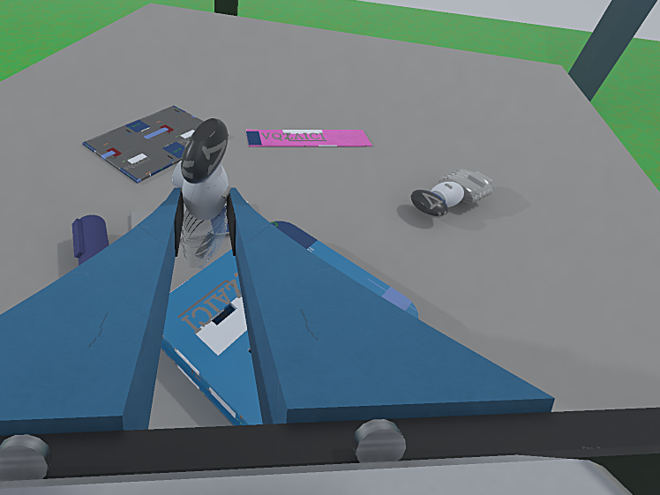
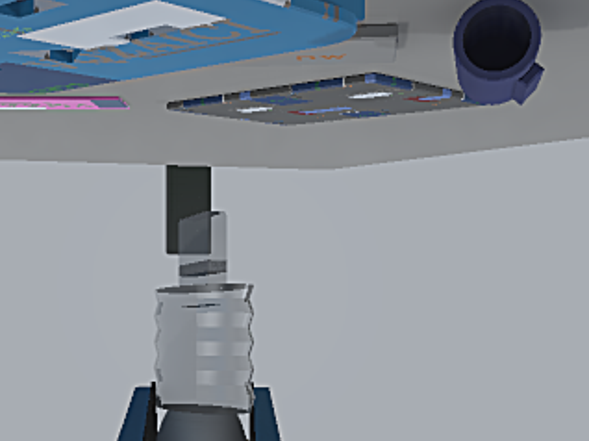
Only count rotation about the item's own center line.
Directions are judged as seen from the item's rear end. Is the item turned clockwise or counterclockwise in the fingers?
Clockwise
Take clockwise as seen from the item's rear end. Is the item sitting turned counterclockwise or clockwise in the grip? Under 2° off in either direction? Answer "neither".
Clockwise
